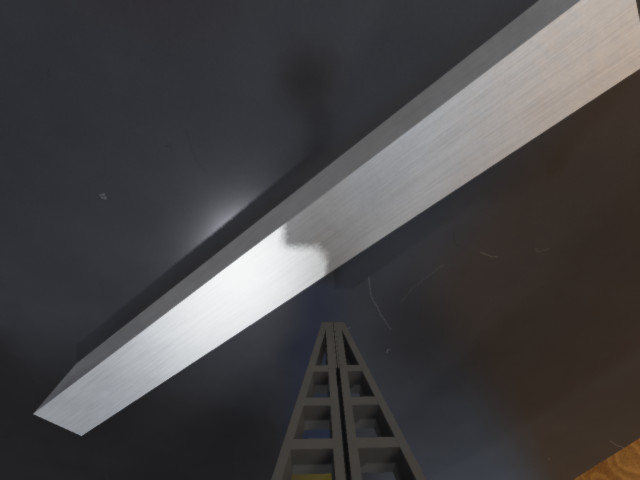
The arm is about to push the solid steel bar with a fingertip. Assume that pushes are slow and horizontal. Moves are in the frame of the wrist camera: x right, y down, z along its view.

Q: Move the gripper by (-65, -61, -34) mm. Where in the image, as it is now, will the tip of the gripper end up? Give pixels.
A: (143, 183)

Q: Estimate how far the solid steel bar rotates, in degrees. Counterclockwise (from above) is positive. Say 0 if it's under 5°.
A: 27
